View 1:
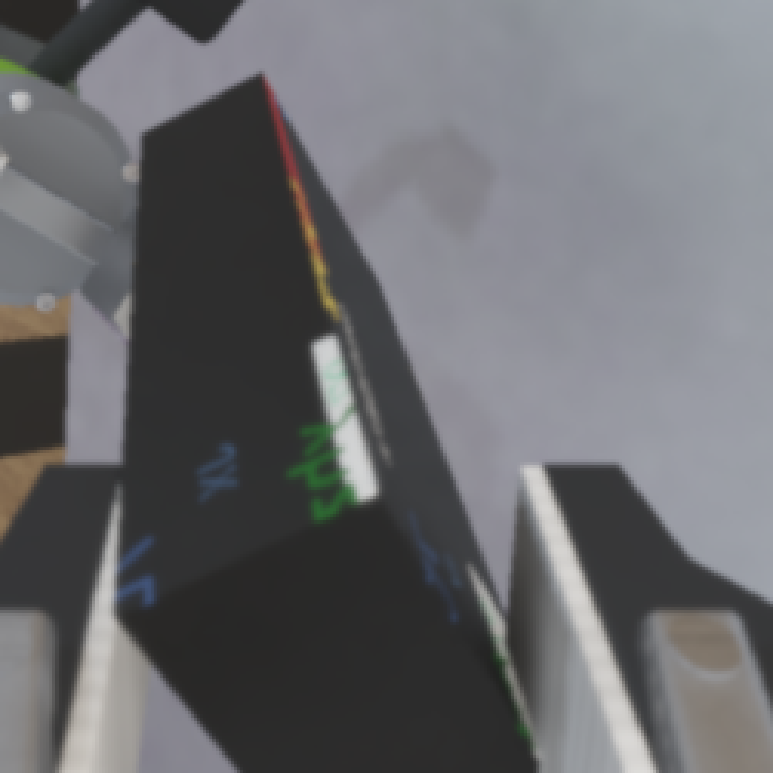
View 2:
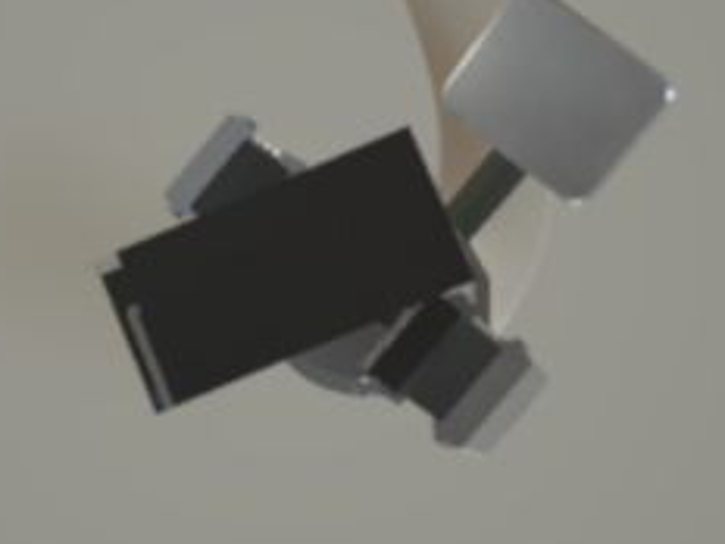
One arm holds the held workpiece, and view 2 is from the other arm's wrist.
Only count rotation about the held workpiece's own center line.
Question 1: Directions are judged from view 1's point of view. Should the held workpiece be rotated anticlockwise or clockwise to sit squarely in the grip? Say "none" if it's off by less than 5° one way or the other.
Clockwise
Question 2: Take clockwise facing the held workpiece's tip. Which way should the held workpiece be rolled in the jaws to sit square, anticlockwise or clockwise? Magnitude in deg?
Anticlockwise, 27°
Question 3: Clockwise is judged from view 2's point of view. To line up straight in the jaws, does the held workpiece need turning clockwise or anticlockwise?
Anticlockwise
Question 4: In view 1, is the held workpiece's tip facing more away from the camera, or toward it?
Away
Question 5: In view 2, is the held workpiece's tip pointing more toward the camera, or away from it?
Toward
